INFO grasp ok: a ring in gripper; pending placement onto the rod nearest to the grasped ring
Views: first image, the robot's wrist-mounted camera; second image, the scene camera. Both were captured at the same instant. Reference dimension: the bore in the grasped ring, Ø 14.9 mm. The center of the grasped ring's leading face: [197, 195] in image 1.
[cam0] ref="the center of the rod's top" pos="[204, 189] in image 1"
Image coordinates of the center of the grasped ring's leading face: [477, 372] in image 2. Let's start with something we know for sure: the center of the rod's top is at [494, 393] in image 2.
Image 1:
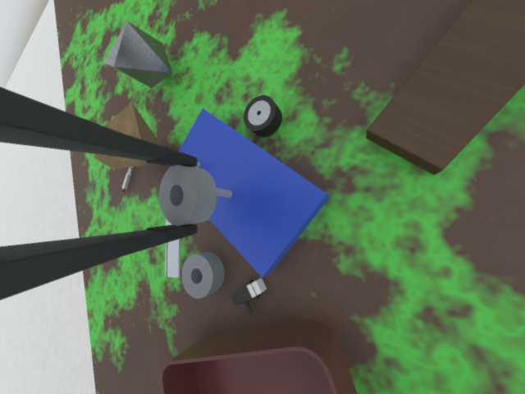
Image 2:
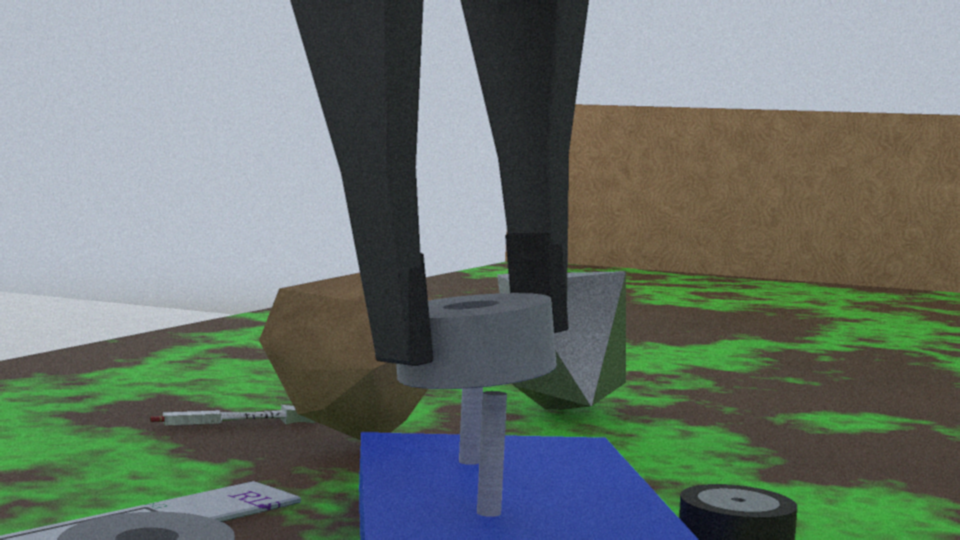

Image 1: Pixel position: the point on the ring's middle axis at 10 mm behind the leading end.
[186, 195]
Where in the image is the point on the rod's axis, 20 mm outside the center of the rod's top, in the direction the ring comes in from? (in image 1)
[184, 185]
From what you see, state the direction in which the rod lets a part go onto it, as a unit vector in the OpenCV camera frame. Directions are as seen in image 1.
[0.45, 0.11, 0.89]
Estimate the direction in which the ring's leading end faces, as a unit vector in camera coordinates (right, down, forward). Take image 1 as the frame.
[0.52, 0.00, 0.85]
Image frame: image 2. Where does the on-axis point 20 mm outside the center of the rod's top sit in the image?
[498, 317]
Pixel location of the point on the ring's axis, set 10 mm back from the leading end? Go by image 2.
[473, 334]
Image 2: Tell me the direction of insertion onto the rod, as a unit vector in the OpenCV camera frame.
[-0.05, 1.00, 0.09]
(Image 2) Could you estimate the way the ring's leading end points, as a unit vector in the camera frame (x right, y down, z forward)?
[0.09, 0.99, 0.10]
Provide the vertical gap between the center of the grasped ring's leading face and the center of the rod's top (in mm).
5.9 mm
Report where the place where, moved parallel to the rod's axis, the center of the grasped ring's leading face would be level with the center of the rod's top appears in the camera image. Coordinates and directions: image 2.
[476, 394]
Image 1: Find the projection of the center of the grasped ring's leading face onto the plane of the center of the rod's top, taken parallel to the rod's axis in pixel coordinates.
[203, 196]
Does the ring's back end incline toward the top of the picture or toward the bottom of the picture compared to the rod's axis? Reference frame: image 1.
down
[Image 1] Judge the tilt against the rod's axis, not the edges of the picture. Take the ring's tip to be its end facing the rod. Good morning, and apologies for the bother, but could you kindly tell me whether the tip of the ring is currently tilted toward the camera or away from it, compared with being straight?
Toward
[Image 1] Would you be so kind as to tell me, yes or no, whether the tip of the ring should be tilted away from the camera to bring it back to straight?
Yes
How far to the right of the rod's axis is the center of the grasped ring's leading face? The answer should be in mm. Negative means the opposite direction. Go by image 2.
-4.9
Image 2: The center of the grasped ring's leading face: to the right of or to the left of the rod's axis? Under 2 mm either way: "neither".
left
